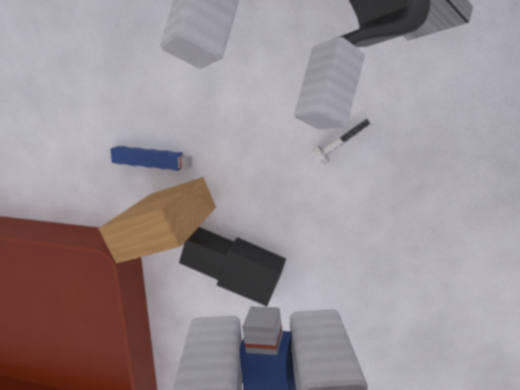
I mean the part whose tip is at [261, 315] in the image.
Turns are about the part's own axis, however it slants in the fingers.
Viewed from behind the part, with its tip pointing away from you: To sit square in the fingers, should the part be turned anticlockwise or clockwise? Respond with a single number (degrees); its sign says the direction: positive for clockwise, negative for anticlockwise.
15

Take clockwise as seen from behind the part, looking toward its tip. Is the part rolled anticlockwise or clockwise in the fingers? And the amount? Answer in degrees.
15° anticlockwise

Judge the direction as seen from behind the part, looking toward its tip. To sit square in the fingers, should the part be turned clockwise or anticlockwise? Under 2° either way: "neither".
Clockwise

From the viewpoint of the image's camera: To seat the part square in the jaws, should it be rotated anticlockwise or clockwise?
Anticlockwise
